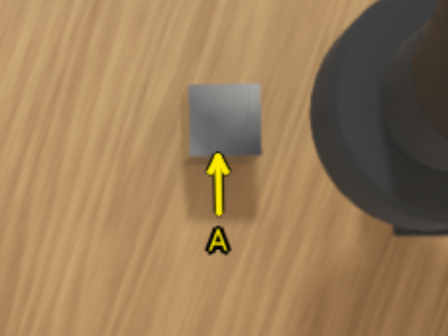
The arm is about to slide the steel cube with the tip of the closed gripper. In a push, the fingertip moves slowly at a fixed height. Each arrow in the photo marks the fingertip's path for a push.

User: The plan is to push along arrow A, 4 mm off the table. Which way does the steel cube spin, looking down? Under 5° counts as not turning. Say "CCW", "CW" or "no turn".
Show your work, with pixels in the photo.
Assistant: The push goes from [219, 212] to [217, 156].
In the photo, it goes mostly up.
The center of mass is at [220, 125]. Projected to the push's height, it's at [216, 129].
The push's line passes through the center of mass.
Pushing up, through the center of mass, slides it with almost no turn.
Answer: no turn
